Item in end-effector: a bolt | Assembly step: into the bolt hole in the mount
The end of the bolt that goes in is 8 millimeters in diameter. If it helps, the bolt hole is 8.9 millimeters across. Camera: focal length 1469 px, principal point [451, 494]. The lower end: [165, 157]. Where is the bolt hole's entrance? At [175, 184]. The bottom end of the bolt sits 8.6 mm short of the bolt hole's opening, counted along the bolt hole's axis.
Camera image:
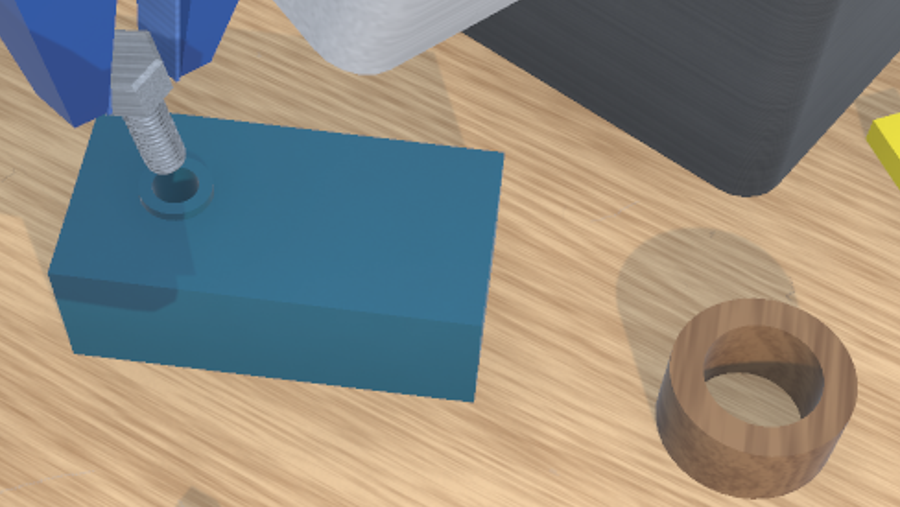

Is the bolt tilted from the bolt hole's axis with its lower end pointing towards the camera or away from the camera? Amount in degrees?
5° away

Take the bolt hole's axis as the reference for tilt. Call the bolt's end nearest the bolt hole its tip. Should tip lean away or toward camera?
toward
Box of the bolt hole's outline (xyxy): [152, 167, 199, 203]
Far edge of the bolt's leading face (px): [162, 140]
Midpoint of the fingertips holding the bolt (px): [125, 81]
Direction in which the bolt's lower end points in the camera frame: [0.08, 0.37, 0.93]
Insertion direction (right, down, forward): [-0.04, 0.48, 0.88]
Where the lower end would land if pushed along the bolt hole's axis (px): [171, 188]
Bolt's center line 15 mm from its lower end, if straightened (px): [154, 99]
